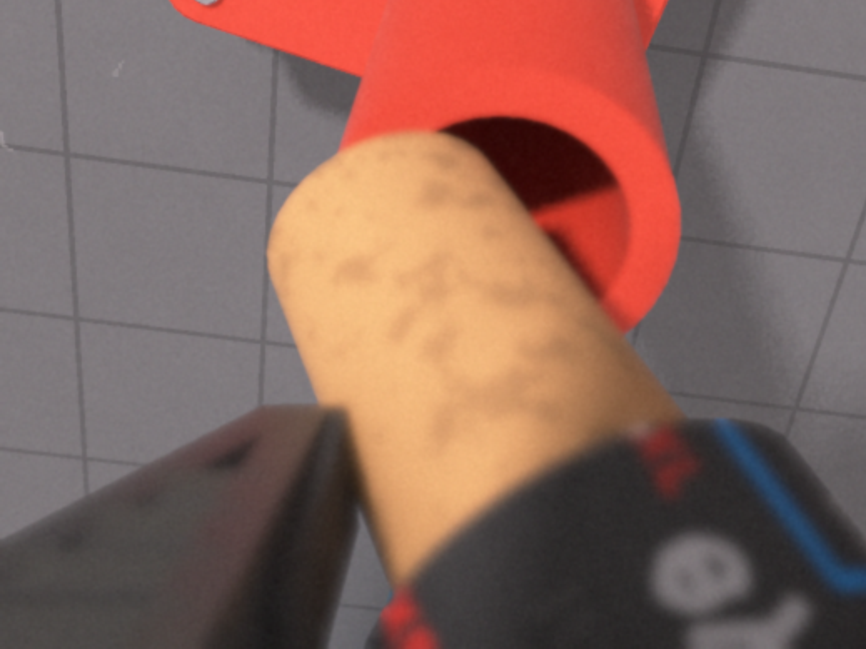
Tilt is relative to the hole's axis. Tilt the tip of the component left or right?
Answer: Right

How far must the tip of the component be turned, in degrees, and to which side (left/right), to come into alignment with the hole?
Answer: 27 degrees, right

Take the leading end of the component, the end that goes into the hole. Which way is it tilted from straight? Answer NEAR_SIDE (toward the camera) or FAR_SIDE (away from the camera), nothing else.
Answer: NEAR_SIDE

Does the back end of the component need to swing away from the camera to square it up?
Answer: No

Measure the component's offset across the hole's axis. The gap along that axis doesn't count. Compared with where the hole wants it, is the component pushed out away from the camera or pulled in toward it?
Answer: Pulled in

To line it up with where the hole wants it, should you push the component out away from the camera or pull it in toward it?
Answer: Push out

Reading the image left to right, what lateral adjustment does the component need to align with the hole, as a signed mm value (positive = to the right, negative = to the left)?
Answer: +7.6 mm

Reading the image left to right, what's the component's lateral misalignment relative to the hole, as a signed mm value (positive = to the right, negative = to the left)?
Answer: -7.6 mm
